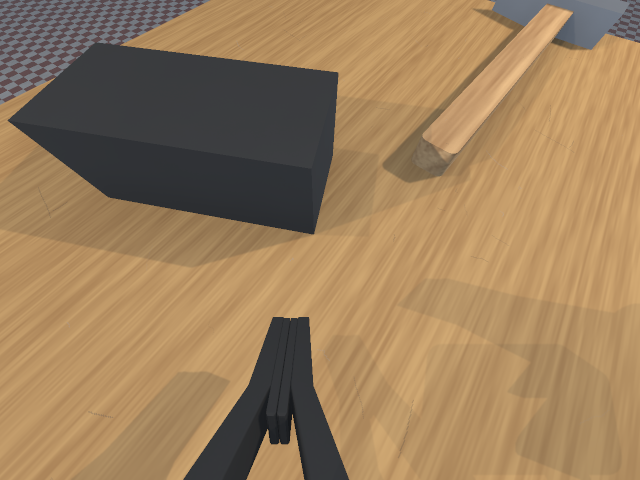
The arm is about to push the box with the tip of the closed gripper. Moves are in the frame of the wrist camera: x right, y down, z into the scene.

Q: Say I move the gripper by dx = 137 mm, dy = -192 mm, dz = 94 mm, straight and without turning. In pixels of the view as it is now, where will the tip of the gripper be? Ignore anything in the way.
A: (486, 31)

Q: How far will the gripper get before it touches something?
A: All the way

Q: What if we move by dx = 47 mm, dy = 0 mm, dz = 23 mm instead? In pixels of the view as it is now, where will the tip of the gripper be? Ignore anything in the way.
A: (398, 311)

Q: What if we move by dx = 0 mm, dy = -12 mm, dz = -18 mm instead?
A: (284, 311)

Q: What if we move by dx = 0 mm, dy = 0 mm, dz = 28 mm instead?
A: (298, 308)

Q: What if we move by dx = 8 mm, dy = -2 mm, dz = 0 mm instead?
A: (313, 325)

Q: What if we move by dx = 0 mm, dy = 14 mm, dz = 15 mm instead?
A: (295, 349)
